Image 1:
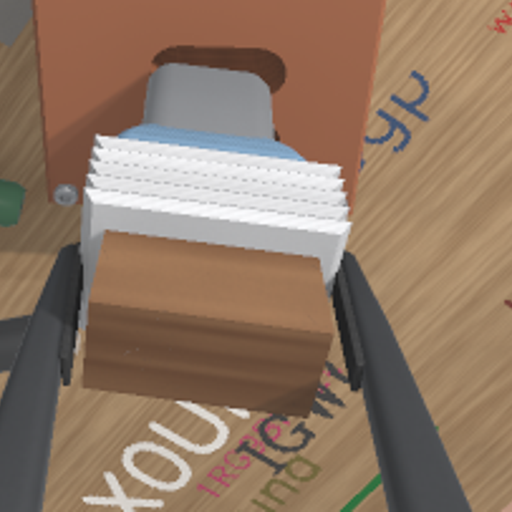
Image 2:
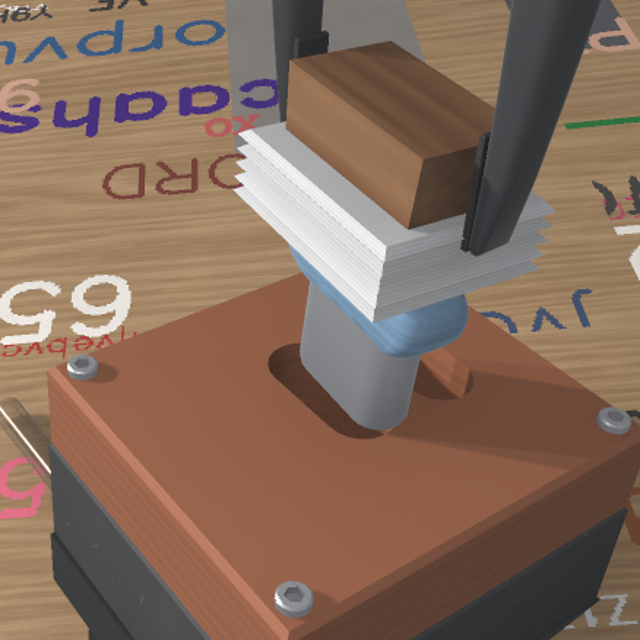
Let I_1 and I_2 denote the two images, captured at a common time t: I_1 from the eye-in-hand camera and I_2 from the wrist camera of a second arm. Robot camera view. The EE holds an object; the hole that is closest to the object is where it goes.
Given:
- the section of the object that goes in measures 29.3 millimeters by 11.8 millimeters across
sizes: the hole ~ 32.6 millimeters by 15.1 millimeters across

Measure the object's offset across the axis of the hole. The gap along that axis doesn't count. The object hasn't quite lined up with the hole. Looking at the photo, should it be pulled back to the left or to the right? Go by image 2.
It should be pulled back to the left.

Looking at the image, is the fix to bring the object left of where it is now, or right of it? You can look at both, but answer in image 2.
The fix is to bring it left.

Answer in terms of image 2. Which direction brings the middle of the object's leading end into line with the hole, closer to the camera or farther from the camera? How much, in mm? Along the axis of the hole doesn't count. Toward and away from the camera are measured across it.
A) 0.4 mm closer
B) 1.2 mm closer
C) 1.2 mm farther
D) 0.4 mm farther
B

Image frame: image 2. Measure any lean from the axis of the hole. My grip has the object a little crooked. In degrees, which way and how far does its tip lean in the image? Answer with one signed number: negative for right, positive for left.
2°

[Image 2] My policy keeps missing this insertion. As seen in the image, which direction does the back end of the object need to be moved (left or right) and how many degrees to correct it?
Left, 2 degrees

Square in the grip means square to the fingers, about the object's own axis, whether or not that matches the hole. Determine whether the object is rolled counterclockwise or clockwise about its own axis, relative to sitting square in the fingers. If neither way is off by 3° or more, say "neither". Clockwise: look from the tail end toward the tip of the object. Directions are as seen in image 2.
clockwise

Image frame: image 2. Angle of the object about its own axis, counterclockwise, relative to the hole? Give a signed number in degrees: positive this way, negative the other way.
-5

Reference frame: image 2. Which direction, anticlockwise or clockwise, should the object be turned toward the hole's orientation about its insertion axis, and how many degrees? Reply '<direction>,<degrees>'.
anticlockwise,5
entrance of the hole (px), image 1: (217, 72)
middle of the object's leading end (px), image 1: (209, 86)
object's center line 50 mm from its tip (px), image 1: (204, 274)
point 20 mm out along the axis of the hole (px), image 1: (220, 133)
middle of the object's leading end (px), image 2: (351, 385)
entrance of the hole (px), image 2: (330, 388)
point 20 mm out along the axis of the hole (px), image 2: (340, 310)
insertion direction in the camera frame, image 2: [-0.03, 0.81, 0.58]
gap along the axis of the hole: 0.6 mm
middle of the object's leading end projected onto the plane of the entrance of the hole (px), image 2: (350, 387)
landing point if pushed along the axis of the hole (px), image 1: (209, 84)
